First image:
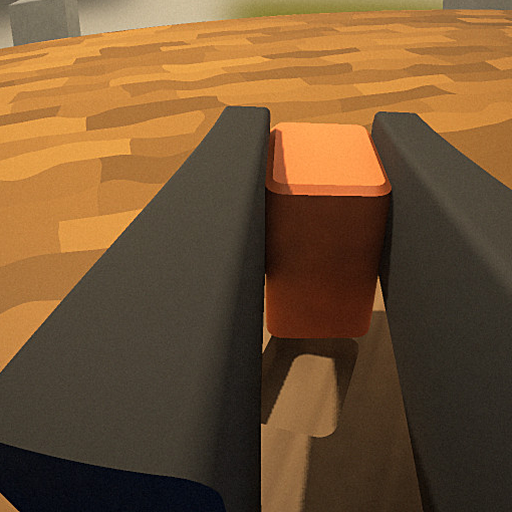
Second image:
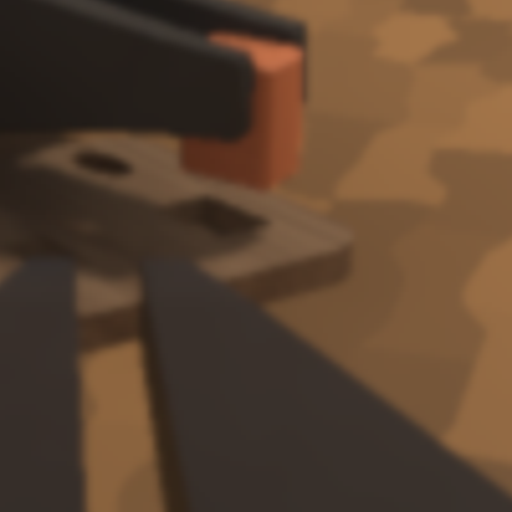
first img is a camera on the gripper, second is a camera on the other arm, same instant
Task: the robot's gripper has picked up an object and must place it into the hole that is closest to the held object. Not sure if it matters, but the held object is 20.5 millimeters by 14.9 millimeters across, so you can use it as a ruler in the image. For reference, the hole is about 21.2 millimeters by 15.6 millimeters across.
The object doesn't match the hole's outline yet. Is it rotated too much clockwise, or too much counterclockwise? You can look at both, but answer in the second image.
It's rotated too much counterclockwise.
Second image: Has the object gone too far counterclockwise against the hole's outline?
Yes
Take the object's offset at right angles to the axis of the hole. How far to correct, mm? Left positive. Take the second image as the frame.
5 mm
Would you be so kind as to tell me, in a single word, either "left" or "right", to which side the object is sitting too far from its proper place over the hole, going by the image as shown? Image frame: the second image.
right
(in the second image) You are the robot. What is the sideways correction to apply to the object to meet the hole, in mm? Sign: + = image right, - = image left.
-5 mm
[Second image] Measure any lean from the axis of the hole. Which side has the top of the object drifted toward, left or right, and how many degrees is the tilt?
Left, 2°
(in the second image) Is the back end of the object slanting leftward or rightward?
It slants leftward.
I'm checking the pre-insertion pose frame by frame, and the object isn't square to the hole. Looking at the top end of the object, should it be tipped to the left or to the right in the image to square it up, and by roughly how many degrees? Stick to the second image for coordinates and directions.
To the right, about 2°
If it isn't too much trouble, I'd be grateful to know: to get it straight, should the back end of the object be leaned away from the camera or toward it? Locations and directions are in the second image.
Away
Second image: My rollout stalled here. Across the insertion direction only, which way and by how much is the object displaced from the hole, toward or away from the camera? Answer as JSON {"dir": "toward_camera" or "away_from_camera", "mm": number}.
{"dir": "toward_camera", "mm": 6}
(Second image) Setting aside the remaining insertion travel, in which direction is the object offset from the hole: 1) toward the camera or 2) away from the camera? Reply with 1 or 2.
1
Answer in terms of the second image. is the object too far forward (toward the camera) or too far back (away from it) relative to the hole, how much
too far forward, 6 mm
